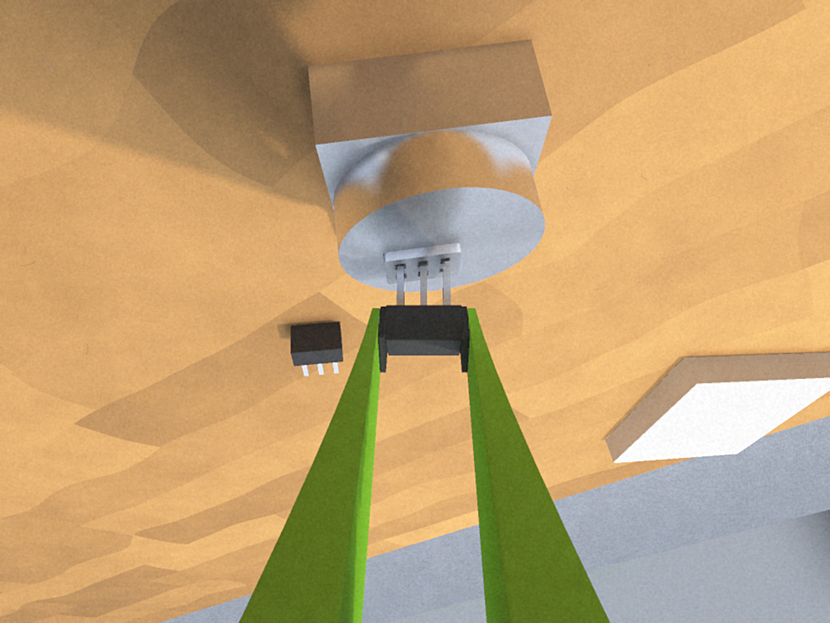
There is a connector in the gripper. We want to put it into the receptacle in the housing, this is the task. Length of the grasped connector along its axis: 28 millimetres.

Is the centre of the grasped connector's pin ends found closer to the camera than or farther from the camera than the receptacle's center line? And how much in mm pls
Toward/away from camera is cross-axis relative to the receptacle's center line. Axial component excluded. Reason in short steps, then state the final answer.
Tip at (423,272), receptacle at (422,268)
Gap along the axis ≈ 1.5 mm
Pushed straight in, it lands at (423,268)
Its miss has a component of 0.1 px closer to the camera
Scale that way ≈ 1.23 px/mm
Offset = 0.1 / 1.23 = 0.1 mm
So: Closer, 0.1 mm
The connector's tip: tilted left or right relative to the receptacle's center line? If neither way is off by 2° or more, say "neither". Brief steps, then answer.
Tip at (423,272)
20 mm back along its center line: (423,325)
If it were straight, that would be at (432,324)
The difference has a component of 8.3 px left
At about 2.92 px/mm, that's 8.3 / 2.92 = 2.8 mm
Its back end leans asin(2.8 / 20) = 8° that way, so its tip points right
So: Right
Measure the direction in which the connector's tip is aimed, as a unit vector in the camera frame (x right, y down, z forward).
[0.00, -0.93, 0.37]
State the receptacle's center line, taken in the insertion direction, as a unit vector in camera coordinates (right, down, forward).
[-0.14, -0.92, 0.37]
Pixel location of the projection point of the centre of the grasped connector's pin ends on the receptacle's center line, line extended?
(423,272)
